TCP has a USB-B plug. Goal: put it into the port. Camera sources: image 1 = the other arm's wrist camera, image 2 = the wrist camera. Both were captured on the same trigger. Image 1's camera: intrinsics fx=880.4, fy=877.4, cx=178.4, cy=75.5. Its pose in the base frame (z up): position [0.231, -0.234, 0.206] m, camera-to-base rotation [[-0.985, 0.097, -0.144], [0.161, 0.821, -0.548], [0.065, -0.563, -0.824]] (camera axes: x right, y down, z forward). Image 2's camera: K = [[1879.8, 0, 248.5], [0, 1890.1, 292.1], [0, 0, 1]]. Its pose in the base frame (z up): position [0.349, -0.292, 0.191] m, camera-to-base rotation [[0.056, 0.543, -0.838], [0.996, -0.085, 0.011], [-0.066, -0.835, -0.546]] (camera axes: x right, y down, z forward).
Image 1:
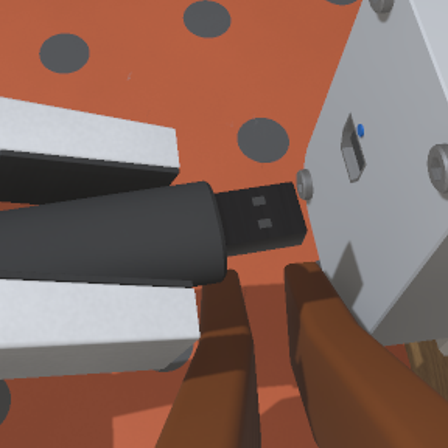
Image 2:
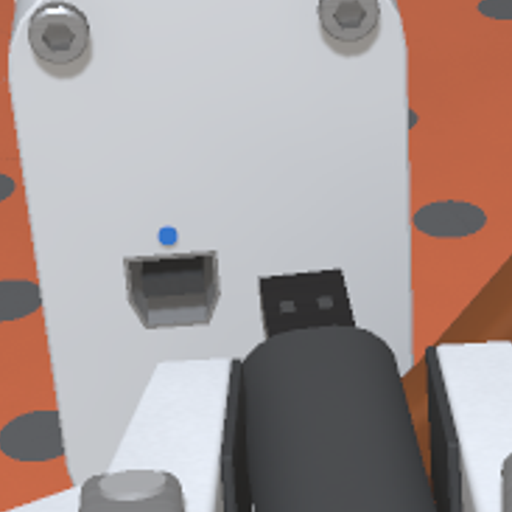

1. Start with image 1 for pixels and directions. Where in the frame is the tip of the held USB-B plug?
(296, 217)
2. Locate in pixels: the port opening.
(351, 152)
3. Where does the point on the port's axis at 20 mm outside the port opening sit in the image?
(229, 164)
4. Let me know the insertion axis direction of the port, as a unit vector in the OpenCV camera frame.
[0.99, -0.08, 0.14]
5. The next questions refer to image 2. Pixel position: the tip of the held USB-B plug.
(301, 303)
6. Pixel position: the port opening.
(173, 290)
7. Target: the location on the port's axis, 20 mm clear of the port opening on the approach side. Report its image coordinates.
(175, 406)
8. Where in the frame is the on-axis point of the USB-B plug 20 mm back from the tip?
(327, 430)
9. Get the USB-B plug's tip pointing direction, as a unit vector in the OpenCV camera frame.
[-0.09, -0.54, 0.84]
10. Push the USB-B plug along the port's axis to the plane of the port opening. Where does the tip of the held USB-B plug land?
(293, 232)
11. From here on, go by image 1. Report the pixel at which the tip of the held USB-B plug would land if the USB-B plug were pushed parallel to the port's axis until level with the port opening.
(383, 207)
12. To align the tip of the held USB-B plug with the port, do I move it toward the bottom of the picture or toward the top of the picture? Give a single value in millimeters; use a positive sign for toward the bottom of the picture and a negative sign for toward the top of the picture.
-8.9
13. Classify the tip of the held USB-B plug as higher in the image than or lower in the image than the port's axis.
Lower
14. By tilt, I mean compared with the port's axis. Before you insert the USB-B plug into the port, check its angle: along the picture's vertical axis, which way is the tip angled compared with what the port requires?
Up
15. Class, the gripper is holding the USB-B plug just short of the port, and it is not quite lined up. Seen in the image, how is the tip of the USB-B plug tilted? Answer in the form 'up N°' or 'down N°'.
up 3°
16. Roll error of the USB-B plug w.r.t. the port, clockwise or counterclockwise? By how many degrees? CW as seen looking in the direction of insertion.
Counterclockwise, 1 deg
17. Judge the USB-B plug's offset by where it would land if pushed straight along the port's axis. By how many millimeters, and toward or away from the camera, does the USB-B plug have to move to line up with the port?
10.9 mm away from the camera.
